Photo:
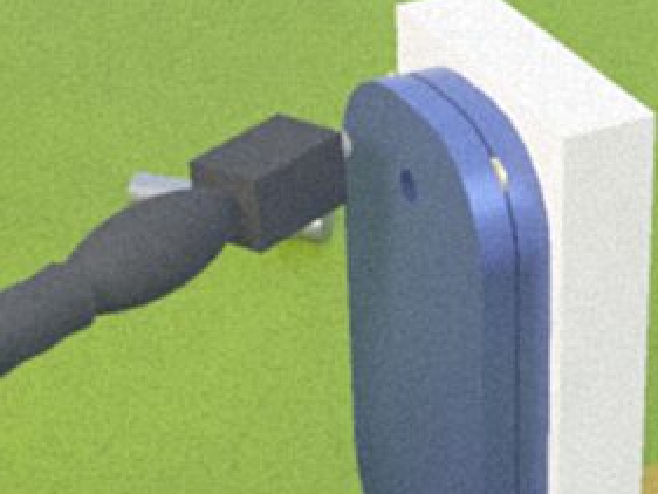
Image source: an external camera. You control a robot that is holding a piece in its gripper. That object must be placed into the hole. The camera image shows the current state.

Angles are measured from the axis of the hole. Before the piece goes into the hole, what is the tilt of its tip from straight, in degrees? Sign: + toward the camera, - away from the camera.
-22°

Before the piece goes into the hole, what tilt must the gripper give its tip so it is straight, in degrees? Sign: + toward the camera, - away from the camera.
+22°

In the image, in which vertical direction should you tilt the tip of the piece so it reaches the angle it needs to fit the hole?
Down

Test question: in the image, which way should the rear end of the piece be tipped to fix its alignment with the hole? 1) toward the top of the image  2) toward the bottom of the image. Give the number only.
1

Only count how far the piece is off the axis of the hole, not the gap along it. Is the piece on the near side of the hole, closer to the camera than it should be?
No

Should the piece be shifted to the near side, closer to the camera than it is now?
Yes

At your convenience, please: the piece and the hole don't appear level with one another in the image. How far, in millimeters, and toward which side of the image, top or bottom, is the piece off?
Toward the top, 7 mm

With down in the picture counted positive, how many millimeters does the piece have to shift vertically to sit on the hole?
7 mm

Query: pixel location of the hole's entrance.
(408, 186)

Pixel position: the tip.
(339, 143)

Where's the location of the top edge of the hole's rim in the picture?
(404, 169)

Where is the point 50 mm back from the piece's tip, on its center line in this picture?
(52, 304)

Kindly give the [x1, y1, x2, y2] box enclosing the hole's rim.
[400, 168, 417, 204]

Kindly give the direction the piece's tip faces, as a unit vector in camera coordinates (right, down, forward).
[0.52, -0.47, 0.71]

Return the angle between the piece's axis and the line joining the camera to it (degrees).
46°

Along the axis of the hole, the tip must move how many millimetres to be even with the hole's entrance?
6 mm

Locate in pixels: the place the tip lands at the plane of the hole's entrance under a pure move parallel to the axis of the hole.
(379, 133)
